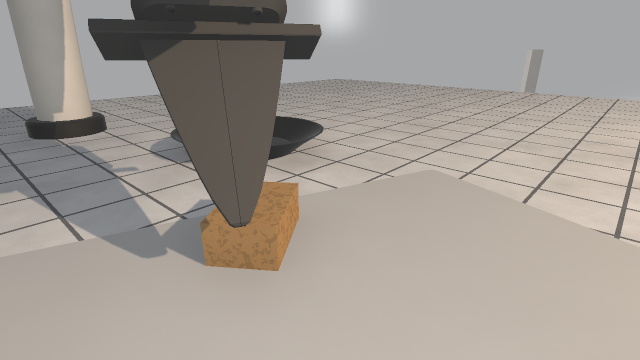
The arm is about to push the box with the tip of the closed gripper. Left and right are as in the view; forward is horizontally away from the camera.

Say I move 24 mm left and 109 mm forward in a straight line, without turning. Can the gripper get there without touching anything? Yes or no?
Yes
